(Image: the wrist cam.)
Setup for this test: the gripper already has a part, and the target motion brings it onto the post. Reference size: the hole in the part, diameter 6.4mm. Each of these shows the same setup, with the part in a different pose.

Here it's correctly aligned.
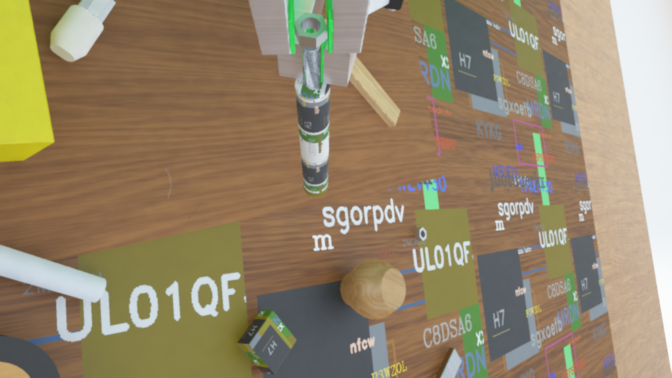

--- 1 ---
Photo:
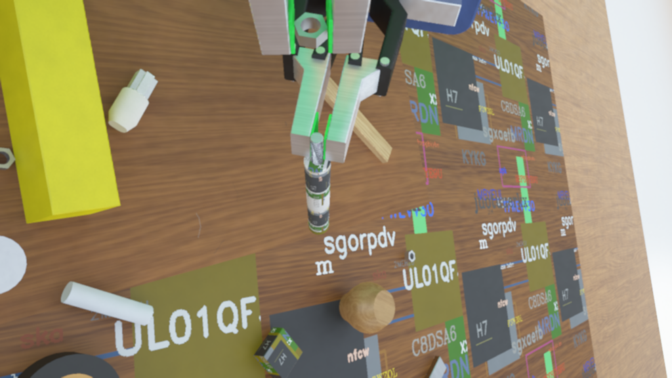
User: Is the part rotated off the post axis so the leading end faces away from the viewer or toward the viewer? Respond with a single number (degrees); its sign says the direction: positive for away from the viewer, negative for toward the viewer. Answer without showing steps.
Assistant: 0
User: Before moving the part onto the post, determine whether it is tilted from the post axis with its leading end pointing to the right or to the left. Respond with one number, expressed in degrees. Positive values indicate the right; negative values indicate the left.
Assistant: 0
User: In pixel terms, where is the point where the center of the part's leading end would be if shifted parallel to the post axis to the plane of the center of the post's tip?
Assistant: (314, 137)

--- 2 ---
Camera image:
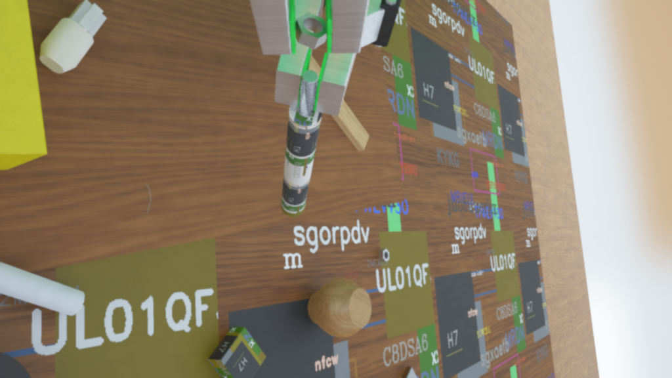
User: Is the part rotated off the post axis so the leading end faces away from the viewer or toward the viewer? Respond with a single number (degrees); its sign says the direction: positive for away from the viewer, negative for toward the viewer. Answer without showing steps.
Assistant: -5
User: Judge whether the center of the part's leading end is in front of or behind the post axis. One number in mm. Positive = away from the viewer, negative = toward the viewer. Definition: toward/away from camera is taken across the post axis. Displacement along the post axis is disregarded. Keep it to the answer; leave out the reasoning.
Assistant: +2
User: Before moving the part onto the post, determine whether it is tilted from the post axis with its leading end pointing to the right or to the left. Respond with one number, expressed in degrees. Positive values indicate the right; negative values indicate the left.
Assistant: -11
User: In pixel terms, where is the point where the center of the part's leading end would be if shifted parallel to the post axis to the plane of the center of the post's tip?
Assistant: (304, 71)

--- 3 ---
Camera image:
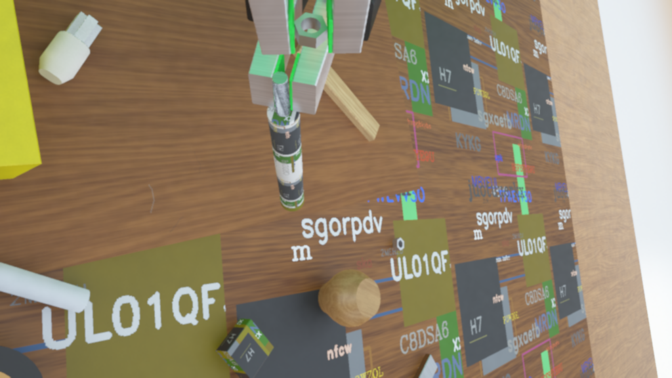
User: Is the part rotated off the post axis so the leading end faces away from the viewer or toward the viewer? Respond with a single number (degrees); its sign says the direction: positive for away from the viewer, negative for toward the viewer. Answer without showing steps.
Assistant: -1
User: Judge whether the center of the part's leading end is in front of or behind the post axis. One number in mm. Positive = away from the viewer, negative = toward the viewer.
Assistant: 0
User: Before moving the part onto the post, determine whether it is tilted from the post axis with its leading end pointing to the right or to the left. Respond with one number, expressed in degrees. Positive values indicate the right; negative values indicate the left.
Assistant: -2
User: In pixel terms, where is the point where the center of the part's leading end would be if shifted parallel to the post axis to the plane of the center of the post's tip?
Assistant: (310, 76)

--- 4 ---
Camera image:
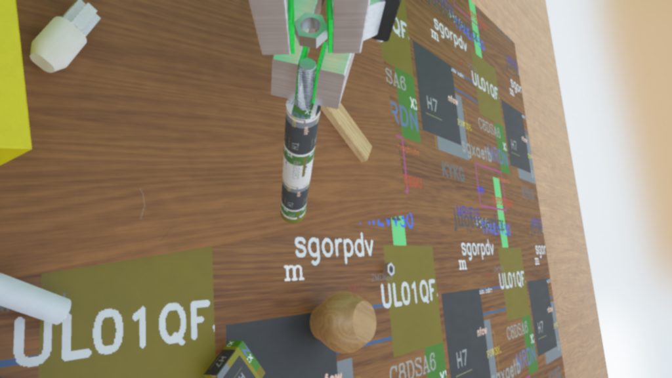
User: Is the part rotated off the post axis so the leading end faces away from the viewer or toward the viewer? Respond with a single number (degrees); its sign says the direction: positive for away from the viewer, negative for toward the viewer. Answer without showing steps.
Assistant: +5
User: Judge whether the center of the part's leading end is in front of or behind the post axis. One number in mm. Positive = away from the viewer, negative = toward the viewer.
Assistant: +3
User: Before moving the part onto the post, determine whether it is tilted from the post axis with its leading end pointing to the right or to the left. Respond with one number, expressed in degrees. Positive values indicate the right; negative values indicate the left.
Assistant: +5
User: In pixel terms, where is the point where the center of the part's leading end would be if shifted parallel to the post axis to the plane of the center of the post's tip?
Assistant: (308, 56)

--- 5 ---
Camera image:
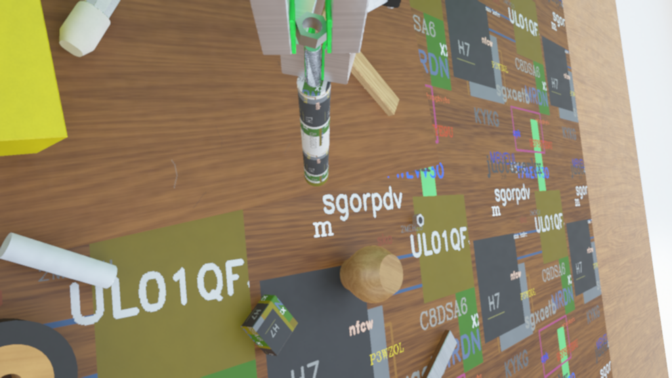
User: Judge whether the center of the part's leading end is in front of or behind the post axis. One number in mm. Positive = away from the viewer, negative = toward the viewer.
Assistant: -4
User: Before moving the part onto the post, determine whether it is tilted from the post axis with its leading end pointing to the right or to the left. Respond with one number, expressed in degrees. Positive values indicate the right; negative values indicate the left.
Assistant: -10
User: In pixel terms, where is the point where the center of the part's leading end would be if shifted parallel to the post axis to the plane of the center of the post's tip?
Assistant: (310, 55)

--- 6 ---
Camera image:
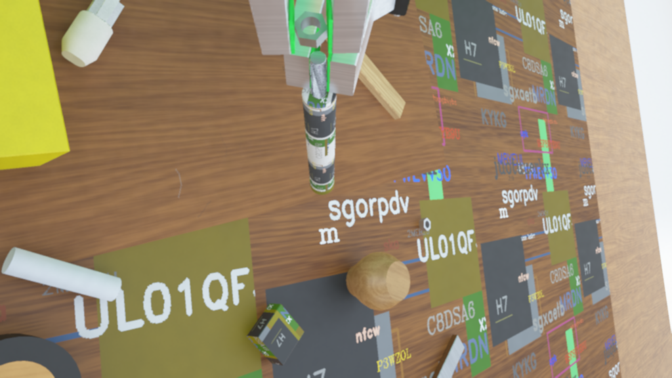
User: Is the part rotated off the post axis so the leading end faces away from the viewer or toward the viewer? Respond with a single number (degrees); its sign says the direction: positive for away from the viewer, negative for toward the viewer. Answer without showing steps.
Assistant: +7
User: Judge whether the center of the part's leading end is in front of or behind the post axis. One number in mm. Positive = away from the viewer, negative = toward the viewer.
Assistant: +3
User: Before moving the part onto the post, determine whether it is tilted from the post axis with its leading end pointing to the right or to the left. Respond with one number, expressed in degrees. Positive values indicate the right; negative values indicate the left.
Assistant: +2
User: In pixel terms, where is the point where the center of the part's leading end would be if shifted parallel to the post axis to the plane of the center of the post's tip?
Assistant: (312, 51)

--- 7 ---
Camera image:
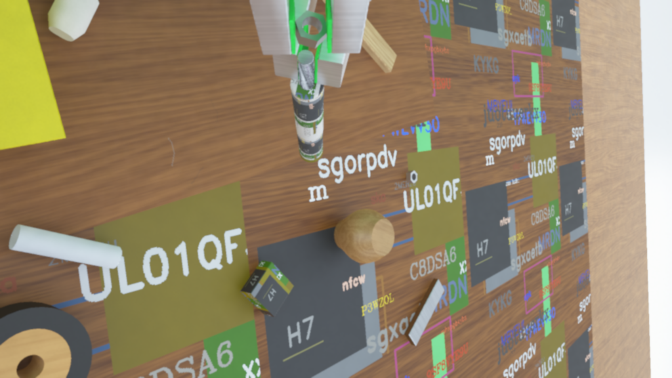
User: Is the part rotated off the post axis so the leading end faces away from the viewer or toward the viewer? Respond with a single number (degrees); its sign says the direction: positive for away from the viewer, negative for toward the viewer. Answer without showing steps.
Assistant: 0
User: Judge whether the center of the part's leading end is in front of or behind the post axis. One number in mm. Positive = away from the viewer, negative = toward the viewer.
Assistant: +2
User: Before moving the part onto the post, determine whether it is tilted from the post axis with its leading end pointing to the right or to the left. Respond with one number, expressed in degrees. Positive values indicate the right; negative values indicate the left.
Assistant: -11
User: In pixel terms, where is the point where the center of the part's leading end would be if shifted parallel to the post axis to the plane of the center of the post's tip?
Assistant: (310, 51)
